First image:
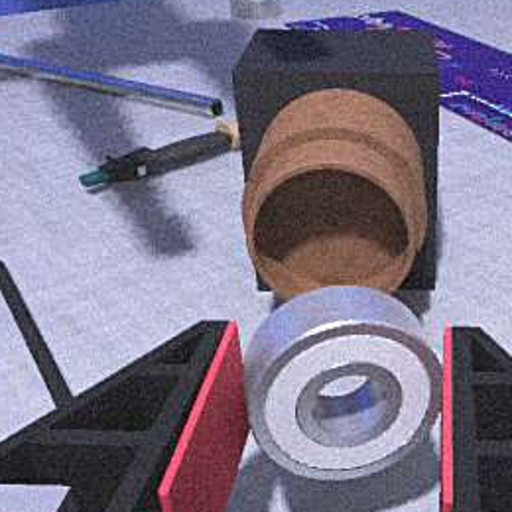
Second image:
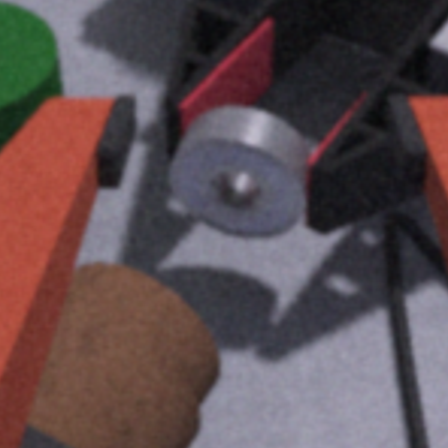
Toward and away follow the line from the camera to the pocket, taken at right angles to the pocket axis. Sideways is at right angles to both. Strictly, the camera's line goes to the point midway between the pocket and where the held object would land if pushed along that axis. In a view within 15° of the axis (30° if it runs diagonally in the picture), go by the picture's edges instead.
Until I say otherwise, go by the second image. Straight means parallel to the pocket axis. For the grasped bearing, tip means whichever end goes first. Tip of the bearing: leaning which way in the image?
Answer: Right

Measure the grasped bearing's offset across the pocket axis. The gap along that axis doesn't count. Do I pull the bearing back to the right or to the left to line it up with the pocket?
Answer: right

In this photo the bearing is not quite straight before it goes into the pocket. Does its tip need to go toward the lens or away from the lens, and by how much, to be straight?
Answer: Away from the lens, 6°

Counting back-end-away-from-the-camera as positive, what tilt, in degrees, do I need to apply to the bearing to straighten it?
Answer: -6 degrees

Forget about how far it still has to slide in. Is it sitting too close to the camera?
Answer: No

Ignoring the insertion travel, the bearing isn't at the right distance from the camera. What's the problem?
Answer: It's too far from the camera.

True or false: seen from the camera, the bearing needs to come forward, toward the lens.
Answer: True
